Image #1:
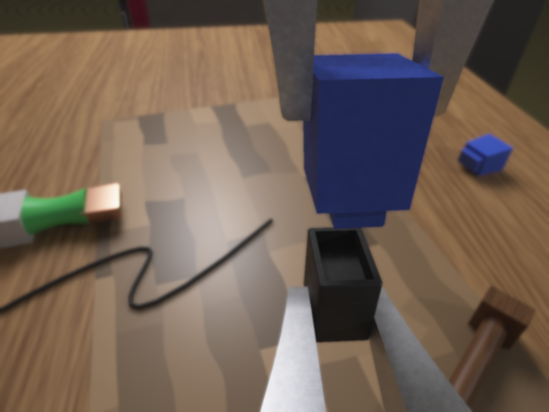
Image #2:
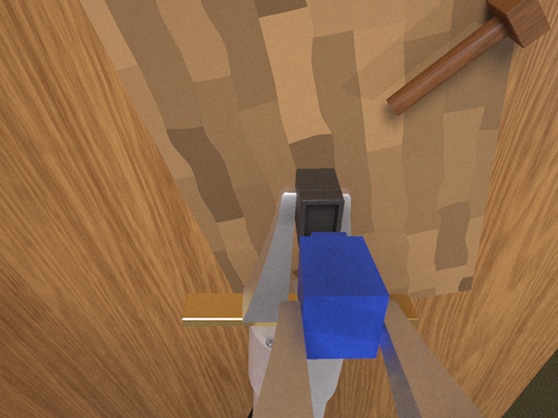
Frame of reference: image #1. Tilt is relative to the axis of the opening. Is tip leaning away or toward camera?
toward
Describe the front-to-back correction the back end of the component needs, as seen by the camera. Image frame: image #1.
Leaning toward the camera
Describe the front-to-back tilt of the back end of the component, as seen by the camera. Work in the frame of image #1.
Leaning away from the camera
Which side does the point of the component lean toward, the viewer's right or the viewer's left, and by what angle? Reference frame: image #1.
The viewer's right, 3°
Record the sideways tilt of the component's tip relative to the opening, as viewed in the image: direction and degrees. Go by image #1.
Right, 3°
